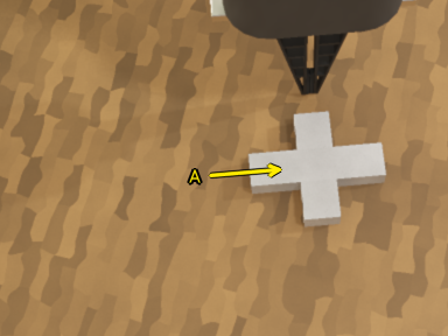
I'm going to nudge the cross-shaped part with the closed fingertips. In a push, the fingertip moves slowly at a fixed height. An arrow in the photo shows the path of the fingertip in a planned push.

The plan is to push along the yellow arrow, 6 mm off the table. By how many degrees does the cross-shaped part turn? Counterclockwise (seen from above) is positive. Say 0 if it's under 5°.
0
